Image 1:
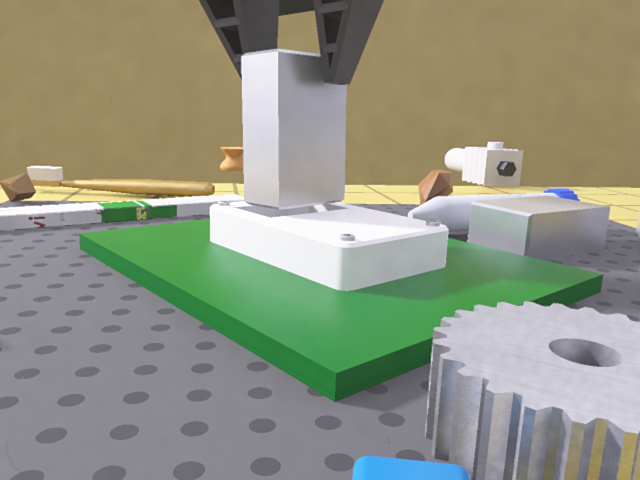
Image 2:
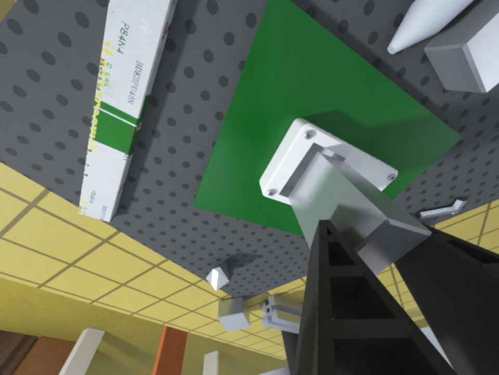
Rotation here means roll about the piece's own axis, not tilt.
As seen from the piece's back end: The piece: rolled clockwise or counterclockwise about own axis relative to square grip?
Clockwise
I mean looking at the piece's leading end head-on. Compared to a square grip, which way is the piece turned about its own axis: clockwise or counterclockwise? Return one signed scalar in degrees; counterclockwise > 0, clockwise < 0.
22
